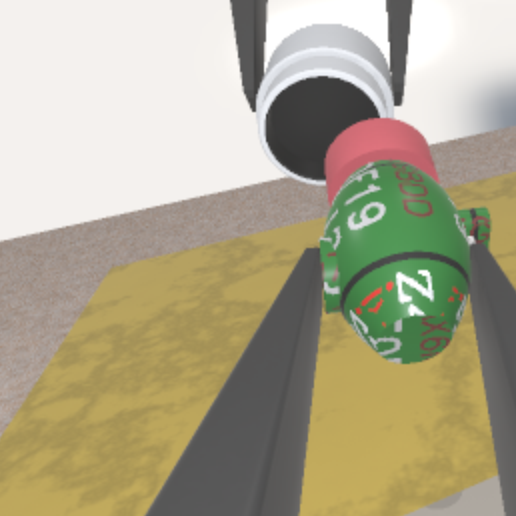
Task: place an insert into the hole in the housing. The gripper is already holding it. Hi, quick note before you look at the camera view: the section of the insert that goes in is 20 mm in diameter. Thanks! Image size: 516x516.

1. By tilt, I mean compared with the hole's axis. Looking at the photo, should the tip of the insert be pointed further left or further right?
It should be pointed further right.

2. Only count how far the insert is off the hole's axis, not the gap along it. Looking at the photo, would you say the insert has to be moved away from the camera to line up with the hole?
No

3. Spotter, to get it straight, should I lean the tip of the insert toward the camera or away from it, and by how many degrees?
Away from the camera, 11°

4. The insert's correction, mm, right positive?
-10 mm

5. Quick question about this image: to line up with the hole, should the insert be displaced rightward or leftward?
It should be displaced leftward.

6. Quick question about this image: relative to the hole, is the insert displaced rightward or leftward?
It's displaced rightward.
